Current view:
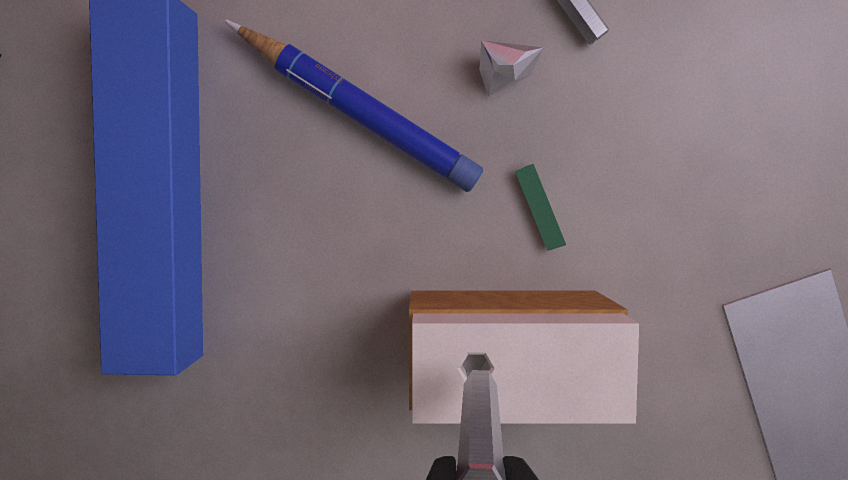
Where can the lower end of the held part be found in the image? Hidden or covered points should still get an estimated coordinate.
(480, 383)

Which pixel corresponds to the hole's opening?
(475, 368)

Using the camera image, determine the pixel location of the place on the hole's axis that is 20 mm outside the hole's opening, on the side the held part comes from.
(482, 389)

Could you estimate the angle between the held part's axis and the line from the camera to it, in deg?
18 deg

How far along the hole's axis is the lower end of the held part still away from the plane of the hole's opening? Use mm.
14 mm

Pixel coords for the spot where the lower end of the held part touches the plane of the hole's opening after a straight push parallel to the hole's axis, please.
(475, 368)

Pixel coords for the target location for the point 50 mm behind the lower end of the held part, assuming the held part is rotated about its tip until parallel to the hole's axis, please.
(503, 462)

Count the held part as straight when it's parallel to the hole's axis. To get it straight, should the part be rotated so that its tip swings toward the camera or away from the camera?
Toward the camera

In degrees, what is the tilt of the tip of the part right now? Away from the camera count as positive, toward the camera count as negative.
+2°

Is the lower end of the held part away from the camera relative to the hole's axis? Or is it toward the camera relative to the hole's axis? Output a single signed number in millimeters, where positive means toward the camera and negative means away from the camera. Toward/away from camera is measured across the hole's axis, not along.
0

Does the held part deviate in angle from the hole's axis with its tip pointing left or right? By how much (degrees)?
right, 5 deg

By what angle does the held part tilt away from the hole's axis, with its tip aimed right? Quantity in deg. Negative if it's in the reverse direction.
5
